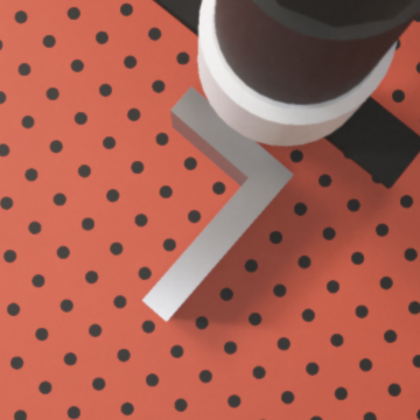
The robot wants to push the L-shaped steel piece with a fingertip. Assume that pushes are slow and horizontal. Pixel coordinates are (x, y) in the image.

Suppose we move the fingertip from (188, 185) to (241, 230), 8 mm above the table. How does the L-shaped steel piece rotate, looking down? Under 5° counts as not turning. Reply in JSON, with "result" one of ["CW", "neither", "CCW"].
{"result": "neither"}
